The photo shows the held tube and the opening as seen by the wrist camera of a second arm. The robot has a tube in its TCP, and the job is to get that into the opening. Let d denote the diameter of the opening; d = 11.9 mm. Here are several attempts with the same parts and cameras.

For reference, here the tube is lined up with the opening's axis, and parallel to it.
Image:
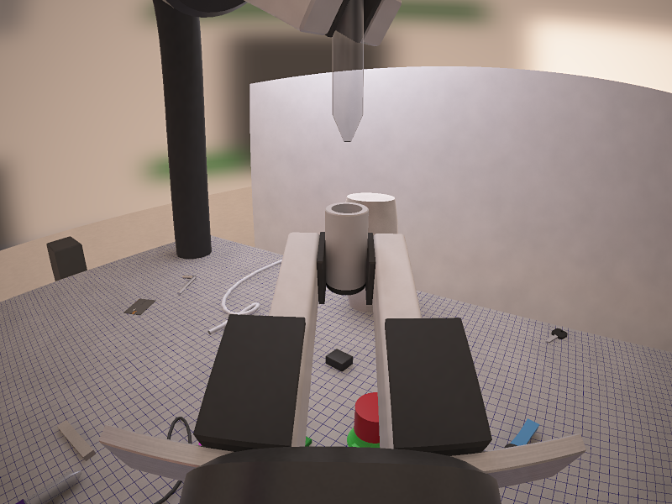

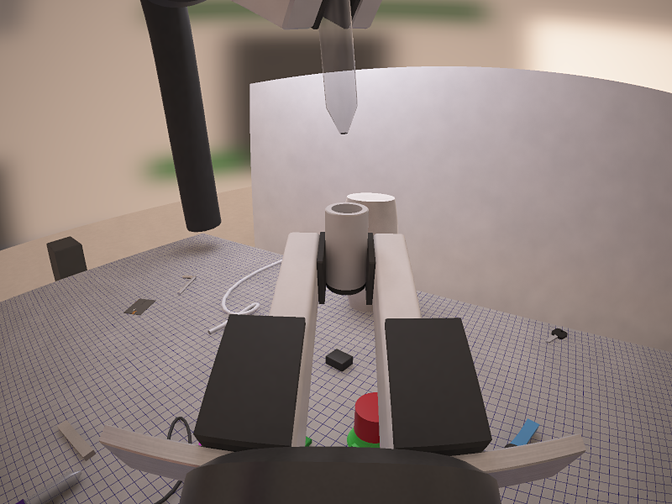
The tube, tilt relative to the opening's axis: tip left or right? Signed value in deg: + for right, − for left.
4
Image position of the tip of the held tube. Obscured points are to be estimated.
x=343, y=133
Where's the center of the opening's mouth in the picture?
x=346, y=208

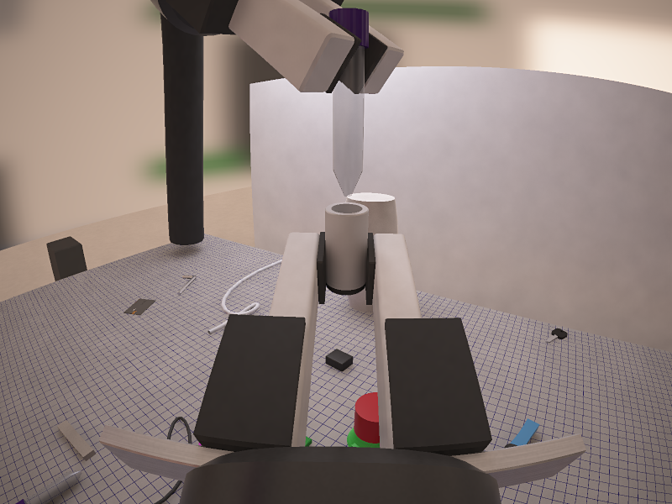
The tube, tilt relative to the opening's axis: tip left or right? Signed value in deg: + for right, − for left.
0
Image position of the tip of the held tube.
x=347, y=195
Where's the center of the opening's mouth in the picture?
x=346, y=208

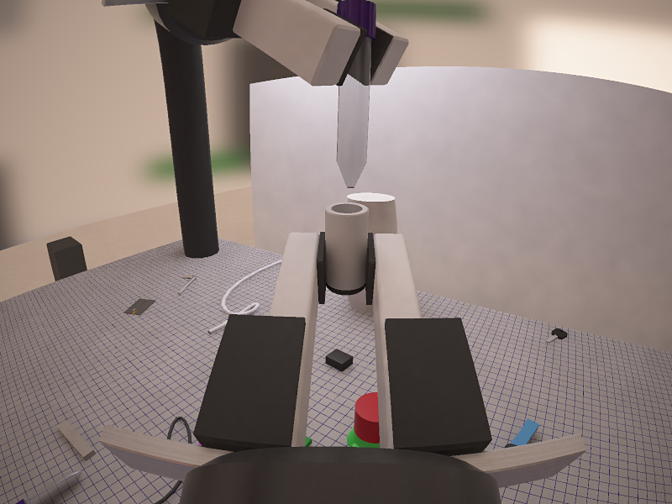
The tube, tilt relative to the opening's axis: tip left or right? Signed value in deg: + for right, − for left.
-2
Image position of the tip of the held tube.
x=350, y=187
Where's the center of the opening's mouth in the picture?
x=346, y=208

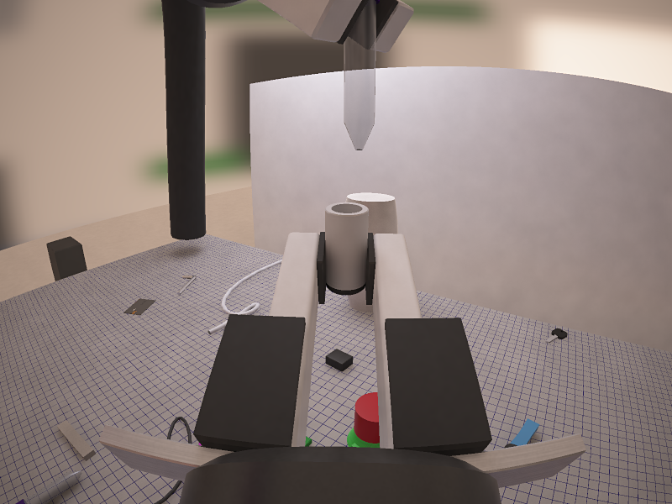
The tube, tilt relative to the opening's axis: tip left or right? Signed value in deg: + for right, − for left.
0
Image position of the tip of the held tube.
x=358, y=149
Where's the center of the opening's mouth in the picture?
x=346, y=208

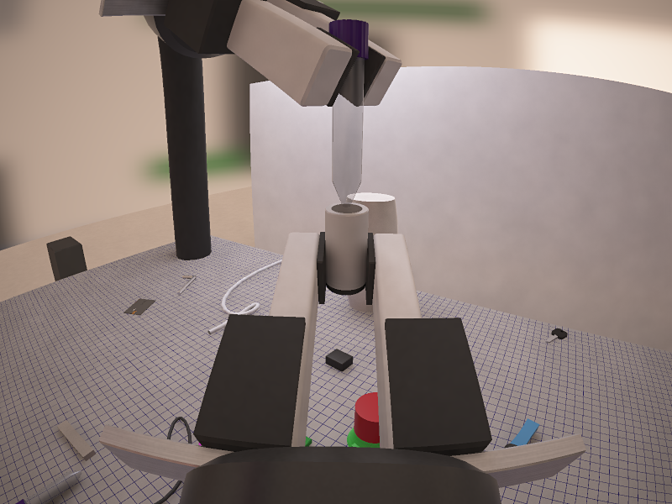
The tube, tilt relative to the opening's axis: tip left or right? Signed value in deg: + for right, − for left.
0
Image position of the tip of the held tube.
x=346, y=206
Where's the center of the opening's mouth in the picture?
x=346, y=208

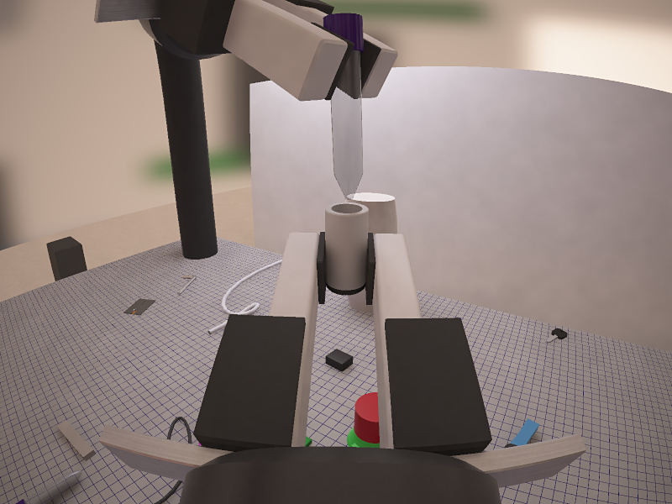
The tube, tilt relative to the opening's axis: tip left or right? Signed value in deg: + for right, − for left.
2
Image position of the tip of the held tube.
x=349, y=198
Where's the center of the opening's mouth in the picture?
x=346, y=208

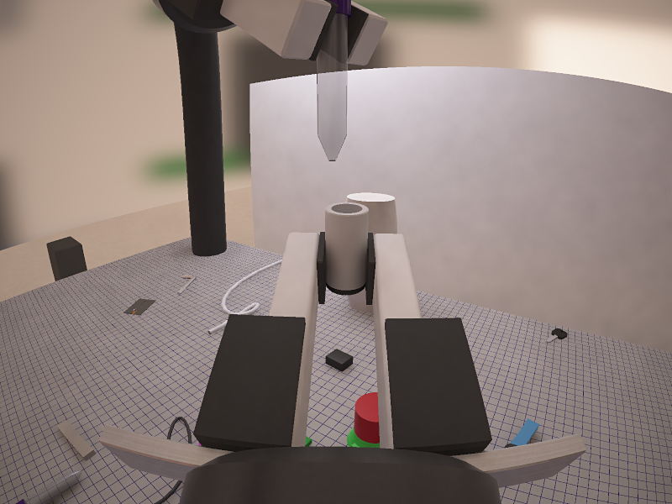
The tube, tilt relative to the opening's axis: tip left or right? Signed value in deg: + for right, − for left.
0
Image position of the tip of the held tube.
x=332, y=160
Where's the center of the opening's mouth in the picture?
x=346, y=208
